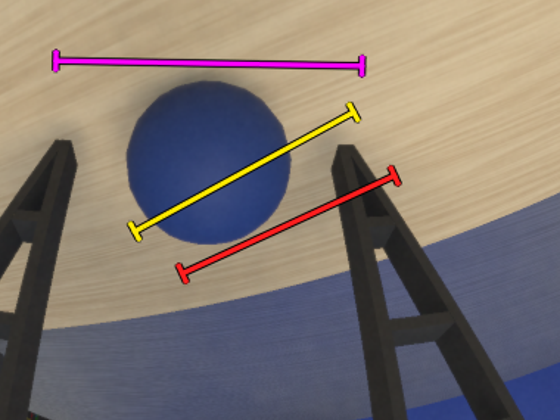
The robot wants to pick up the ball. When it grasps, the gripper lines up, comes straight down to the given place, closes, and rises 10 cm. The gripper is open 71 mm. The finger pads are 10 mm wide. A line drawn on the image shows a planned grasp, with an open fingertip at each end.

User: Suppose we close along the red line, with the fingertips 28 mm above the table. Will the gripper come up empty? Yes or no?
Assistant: Yes
